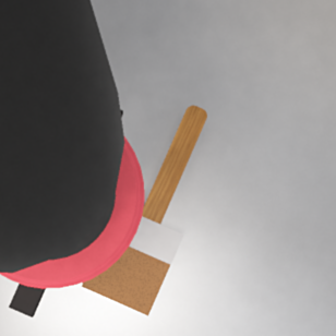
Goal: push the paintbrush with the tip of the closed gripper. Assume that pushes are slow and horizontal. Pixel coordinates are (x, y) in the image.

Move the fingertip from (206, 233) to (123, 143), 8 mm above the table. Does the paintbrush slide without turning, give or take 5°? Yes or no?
No
